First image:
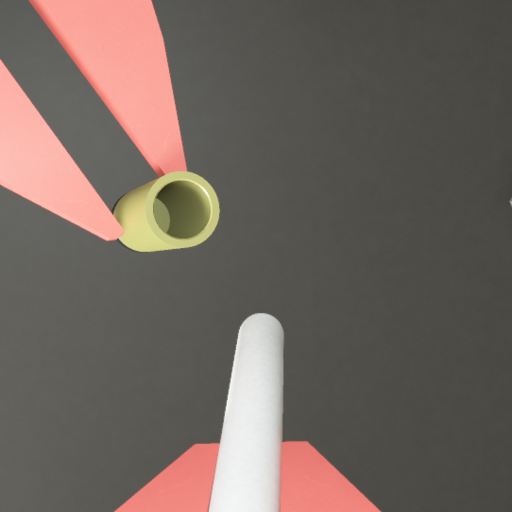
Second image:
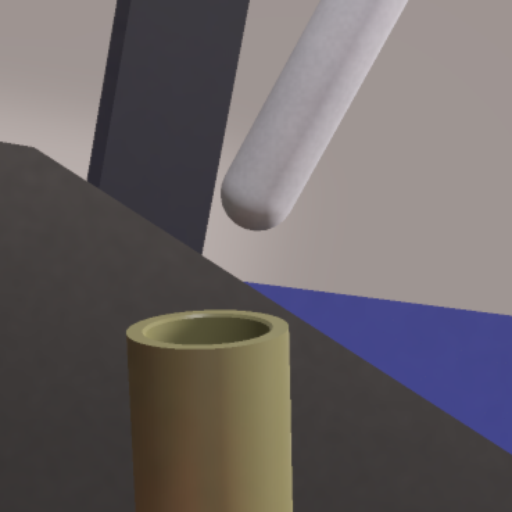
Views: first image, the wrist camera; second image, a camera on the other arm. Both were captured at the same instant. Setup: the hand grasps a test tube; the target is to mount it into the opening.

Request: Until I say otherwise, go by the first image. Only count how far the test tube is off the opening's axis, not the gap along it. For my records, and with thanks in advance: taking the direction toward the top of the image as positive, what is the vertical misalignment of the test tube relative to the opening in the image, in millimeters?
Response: -25 mm
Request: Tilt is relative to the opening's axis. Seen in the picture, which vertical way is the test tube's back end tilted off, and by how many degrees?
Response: Down, 18°
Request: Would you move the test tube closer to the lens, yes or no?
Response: Yes
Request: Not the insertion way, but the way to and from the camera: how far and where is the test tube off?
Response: 15 mm too far from the camera
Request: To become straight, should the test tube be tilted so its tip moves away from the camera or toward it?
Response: It should be tilted so its tip moves toward the camera.
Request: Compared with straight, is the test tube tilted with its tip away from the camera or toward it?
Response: It's tilted with its tip away from the camera.
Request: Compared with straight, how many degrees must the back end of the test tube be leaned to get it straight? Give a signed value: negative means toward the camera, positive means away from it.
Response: +25°
